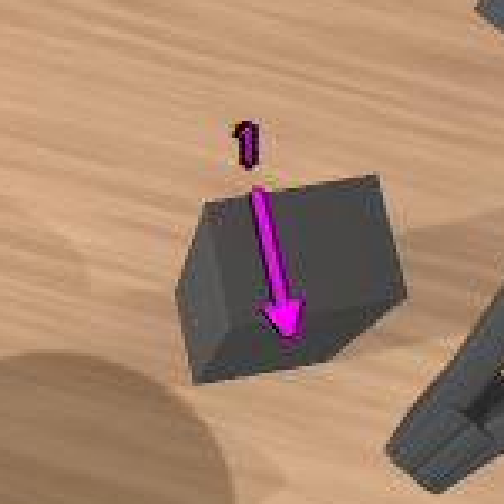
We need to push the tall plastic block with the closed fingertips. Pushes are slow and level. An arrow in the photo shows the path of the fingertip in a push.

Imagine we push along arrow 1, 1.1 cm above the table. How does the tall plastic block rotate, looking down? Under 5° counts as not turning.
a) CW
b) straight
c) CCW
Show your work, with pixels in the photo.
The push goes from (256, 193) to (287, 331).
In the photo, it goes mostly down.
The center of mass is at (273, 293). Projected to the push's height, it's at (254, 319).
The push's line passes right of the center of mass.
Pushing down, right of the center of mass, turns it clockwise.
Answer: a
